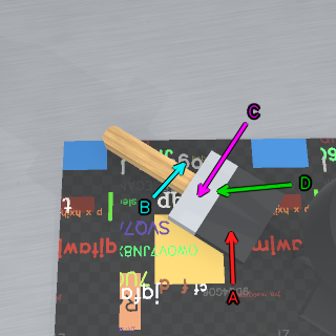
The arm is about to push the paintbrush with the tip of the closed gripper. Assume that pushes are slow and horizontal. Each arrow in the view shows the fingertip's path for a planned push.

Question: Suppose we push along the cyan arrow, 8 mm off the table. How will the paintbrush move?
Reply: It slides, and turns clockwise by about 25° (seen from above).
